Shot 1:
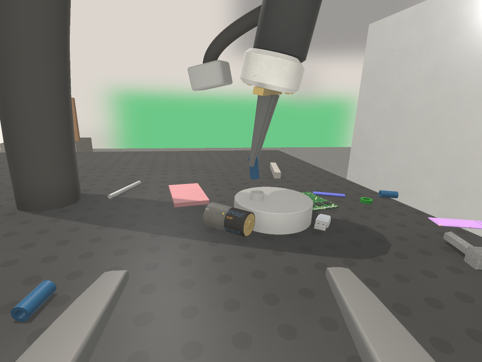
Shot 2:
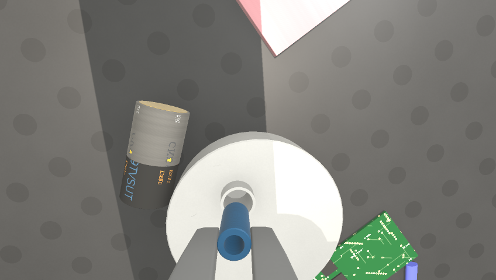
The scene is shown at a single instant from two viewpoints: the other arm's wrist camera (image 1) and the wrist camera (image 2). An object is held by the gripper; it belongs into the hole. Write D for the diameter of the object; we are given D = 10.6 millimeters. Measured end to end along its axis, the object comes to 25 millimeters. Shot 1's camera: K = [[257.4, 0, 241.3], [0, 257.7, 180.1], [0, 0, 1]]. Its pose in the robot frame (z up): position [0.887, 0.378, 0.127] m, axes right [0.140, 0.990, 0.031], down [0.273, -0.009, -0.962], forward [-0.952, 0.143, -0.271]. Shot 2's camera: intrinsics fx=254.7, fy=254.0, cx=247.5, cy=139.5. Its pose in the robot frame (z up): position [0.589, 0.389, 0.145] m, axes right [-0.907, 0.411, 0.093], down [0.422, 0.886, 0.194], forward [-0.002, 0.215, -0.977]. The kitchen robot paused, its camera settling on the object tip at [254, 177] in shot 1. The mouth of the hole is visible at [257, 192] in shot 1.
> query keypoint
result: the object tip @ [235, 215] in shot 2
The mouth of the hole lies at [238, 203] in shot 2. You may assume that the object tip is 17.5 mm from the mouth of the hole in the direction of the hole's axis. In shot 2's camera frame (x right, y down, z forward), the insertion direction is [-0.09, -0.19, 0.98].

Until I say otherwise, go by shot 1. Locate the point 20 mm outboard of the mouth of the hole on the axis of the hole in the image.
[258, 175]
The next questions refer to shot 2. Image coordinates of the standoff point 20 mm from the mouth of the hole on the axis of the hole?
[240, 225]
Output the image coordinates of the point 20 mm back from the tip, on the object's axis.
[234, 237]
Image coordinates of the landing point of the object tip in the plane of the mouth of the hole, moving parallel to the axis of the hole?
[234, 197]
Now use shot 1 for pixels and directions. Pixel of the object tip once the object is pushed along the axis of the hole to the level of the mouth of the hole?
[254, 192]
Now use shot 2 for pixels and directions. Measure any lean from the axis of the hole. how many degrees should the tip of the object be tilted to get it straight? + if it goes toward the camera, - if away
+7°
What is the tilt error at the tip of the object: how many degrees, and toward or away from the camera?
7° away from the camera
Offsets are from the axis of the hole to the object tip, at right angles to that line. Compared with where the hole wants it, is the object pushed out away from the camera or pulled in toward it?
Pulled in
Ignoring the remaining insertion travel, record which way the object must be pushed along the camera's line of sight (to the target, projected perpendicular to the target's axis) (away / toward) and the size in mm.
Away, 3.5 mm
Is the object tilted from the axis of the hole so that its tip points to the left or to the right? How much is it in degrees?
Right, 3°
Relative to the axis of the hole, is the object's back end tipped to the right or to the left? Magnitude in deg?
Left, 3°
